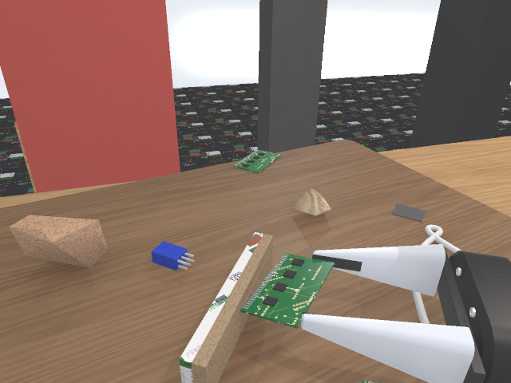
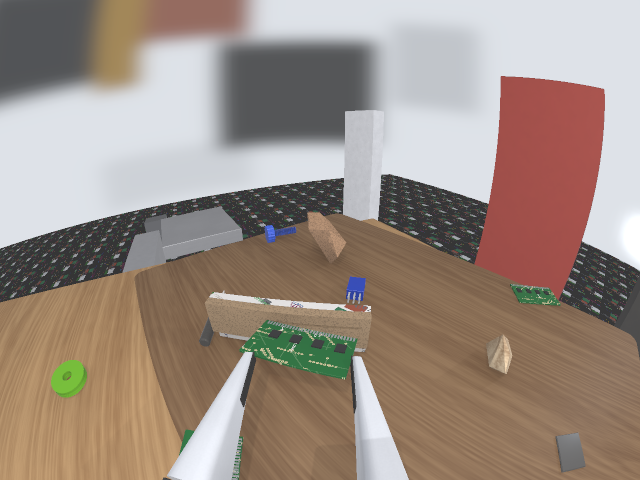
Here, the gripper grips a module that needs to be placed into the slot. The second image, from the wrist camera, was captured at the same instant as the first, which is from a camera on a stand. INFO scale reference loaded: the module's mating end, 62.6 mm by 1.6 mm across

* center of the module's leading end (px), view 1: (264, 279)
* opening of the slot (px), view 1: (257, 277)
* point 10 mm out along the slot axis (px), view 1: (271, 280)
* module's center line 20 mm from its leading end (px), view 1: (292, 286)
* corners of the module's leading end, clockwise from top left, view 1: (284, 253), (284, 255), (241, 310), (241, 308)
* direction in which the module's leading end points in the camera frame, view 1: [-0.86, -0.10, 0.50]
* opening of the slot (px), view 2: (313, 325)
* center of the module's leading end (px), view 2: (310, 330)
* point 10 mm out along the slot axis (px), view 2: (311, 336)
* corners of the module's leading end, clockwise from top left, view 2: (268, 319), (356, 338), (355, 340), (268, 321)
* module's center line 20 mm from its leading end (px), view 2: (299, 348)
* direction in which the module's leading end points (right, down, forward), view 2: [0.28, -0.24, 0.93]
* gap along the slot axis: 5.8 mm
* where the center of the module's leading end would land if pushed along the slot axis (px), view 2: (311, 324)
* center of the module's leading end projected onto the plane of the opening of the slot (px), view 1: (256, 277)

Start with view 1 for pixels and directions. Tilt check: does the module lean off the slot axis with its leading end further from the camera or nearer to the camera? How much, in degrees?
13.7° further

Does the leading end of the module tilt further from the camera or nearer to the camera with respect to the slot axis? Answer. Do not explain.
further

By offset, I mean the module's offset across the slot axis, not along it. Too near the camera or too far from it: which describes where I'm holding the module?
Too near the camera.

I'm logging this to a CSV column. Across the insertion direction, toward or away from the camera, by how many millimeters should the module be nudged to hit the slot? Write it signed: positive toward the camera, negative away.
-1.8

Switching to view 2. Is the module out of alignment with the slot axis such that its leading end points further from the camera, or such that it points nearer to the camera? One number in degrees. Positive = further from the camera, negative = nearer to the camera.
7.6

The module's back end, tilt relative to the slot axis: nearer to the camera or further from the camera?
nearer

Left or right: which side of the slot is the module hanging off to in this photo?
left

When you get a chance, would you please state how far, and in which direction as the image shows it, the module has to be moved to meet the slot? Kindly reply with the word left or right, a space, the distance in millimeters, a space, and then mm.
right 1.8 mm

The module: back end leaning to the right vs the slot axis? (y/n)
no
